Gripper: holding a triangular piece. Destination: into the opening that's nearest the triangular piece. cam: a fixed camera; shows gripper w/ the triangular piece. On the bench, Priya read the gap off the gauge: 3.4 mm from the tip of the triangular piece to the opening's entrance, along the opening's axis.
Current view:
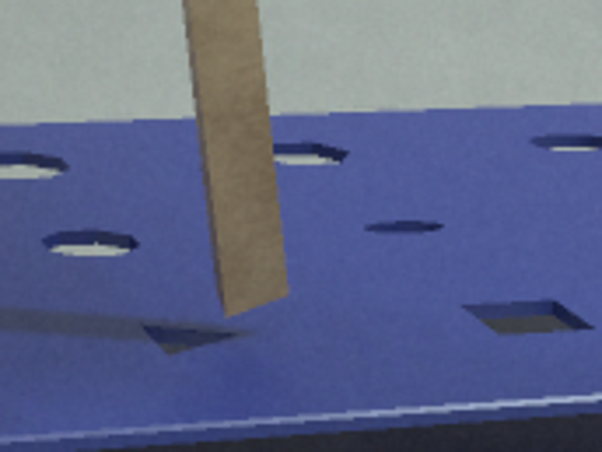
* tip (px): [244, 301]
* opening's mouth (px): [183, 338]
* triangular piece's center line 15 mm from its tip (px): [226, 152]
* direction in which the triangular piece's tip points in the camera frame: [0.10, 0.89, 0.44]
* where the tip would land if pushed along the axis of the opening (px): [242, 335]
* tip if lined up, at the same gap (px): [183, 304]
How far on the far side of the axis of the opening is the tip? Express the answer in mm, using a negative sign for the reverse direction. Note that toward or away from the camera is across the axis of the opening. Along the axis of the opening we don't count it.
1
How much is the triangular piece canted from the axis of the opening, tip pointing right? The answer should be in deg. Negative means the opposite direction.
8
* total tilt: 9°
